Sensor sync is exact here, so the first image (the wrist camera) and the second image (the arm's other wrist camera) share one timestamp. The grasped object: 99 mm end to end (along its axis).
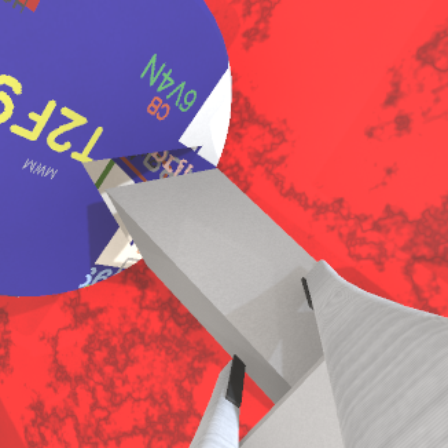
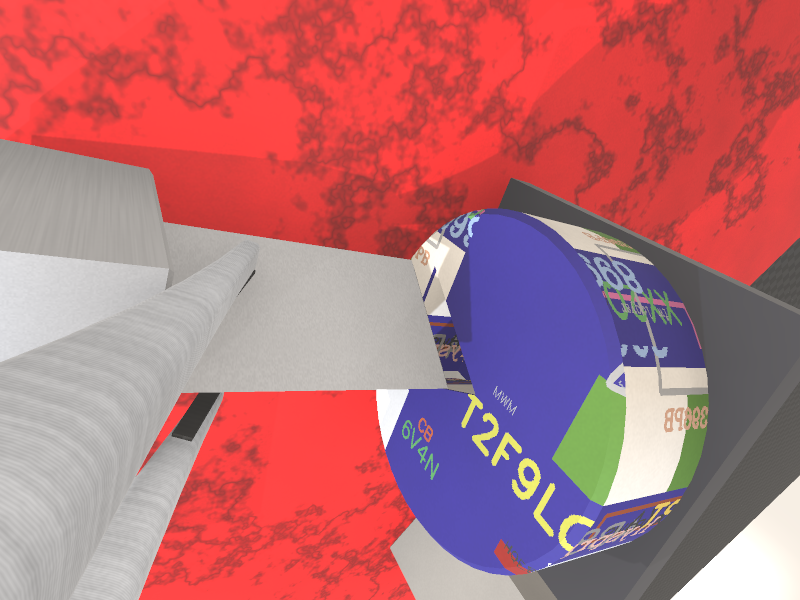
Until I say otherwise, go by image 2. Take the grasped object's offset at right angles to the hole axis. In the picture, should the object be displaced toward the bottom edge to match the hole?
Yes

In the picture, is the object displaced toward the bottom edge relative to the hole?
No
